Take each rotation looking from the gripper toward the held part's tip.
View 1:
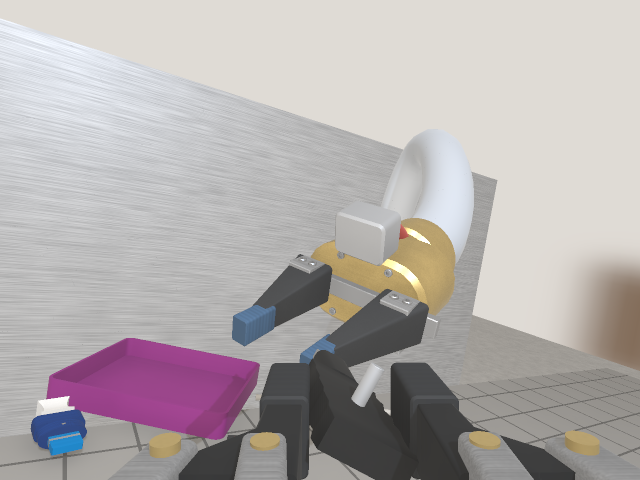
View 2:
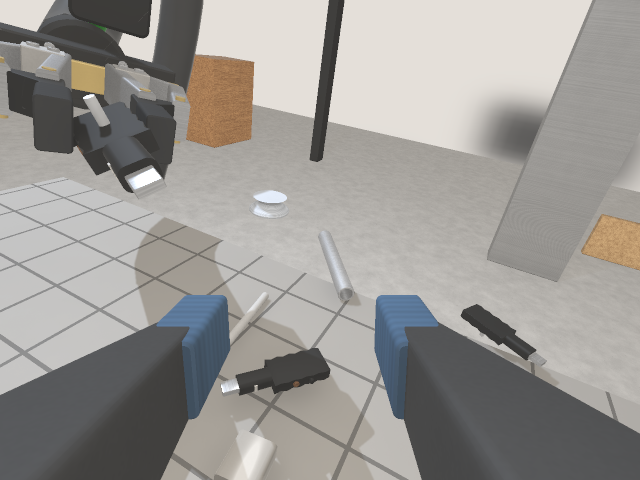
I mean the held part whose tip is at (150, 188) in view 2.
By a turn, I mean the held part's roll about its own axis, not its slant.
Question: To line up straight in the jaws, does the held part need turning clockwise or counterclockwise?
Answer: counterclockwise
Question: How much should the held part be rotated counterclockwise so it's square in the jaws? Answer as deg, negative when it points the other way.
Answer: 30
